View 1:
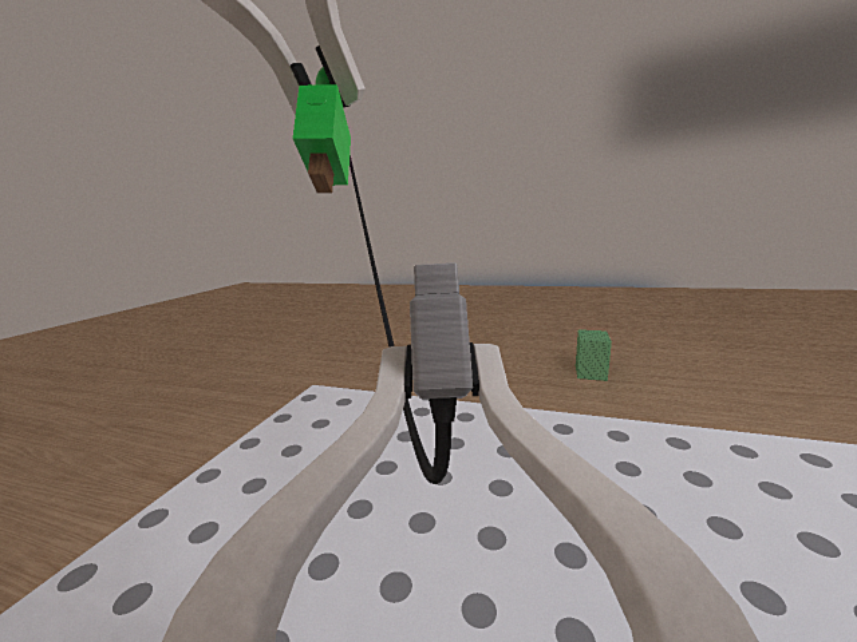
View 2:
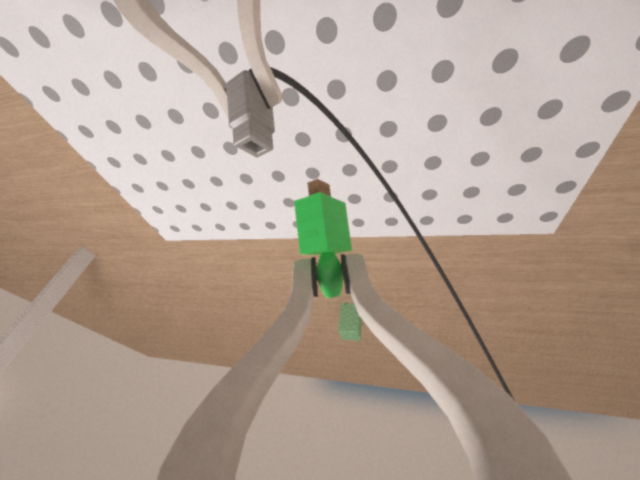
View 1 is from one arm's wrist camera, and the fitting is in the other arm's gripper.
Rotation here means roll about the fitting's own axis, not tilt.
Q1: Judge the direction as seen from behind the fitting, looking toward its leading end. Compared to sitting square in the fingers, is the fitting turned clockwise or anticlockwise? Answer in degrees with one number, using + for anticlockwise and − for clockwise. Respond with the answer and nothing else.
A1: 29

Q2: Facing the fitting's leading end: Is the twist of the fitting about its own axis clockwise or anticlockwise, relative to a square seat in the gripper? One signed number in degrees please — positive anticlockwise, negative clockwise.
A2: -29

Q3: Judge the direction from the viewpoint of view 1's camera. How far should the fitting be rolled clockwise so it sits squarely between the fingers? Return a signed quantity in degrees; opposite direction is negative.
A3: -29
